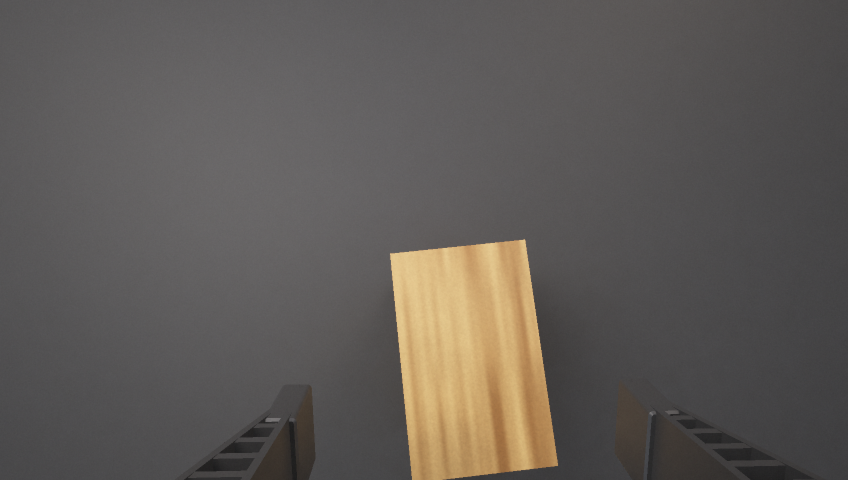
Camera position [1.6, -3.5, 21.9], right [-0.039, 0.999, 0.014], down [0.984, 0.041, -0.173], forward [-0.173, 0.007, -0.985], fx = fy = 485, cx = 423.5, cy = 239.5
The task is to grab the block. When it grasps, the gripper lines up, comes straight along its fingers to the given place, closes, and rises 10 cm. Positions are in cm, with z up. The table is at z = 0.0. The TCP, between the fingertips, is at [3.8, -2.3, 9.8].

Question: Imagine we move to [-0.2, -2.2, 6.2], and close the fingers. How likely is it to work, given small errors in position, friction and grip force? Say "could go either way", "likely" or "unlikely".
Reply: likely
